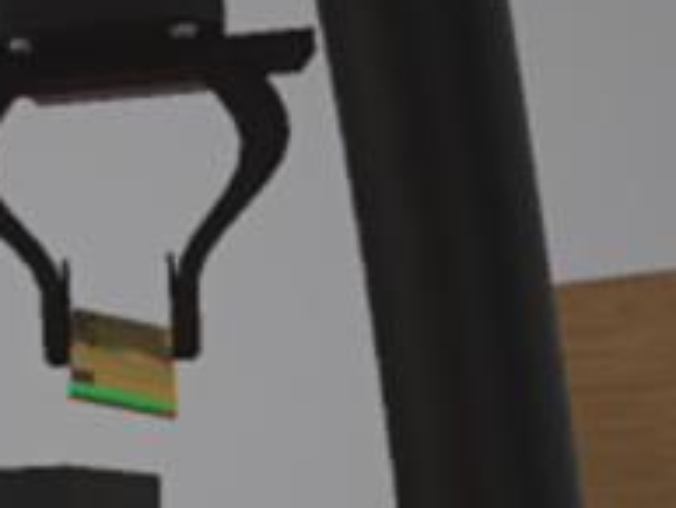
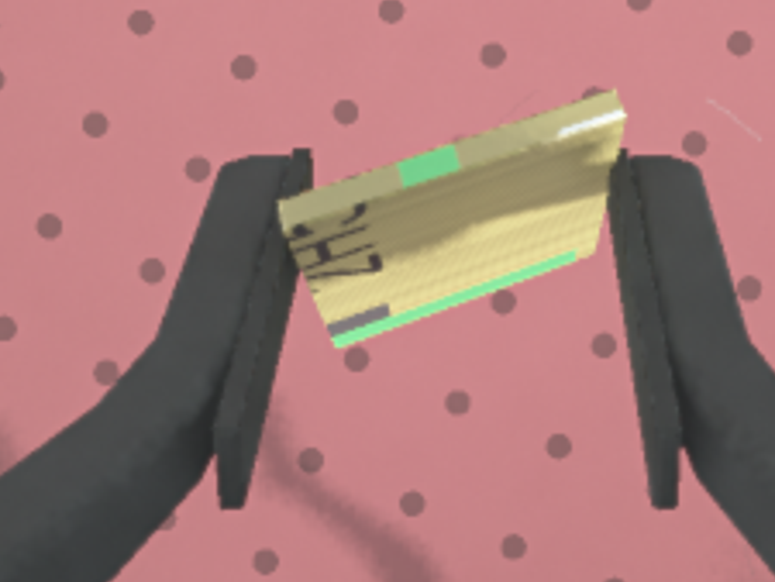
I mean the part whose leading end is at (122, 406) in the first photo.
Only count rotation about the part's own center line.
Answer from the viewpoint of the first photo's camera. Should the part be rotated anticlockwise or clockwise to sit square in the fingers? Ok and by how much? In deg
anticlockwise, 18°
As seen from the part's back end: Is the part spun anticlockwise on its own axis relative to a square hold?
yes
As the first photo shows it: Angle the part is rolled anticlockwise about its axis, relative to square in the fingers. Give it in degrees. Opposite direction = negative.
-18
